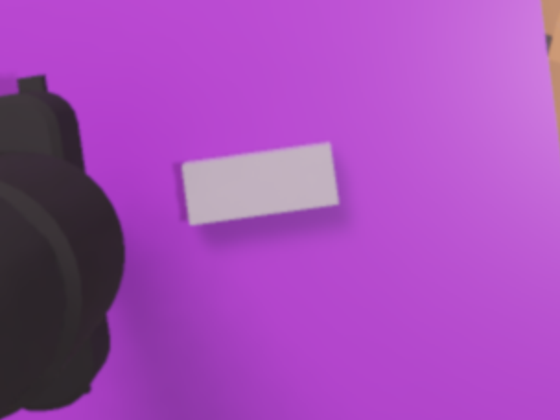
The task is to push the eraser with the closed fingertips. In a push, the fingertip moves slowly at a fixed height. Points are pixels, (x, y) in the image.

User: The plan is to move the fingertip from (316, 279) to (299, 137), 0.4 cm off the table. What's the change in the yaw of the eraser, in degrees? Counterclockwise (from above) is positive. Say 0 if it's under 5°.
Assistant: 48
